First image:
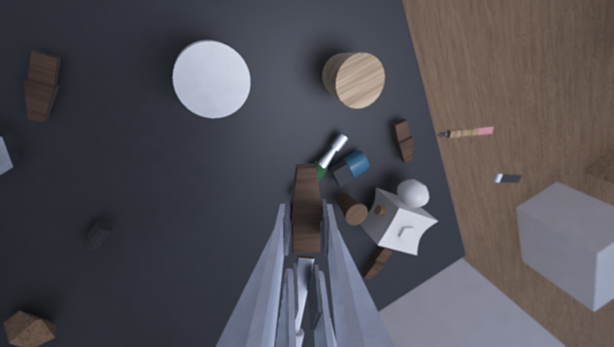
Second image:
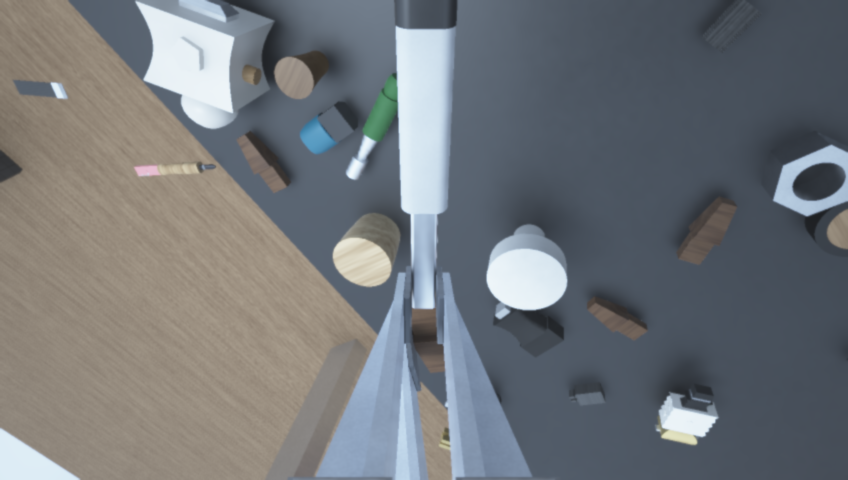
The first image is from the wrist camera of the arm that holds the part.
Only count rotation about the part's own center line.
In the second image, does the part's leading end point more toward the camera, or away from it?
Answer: toward
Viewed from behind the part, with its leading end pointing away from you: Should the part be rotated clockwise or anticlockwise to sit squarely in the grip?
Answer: clockwise
